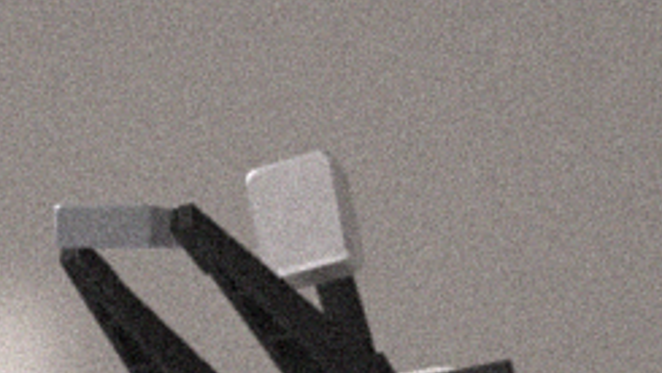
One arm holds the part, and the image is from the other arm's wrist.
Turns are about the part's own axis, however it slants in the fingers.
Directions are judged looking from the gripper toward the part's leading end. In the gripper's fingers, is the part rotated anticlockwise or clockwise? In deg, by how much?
anticlockwise, 15 degrees
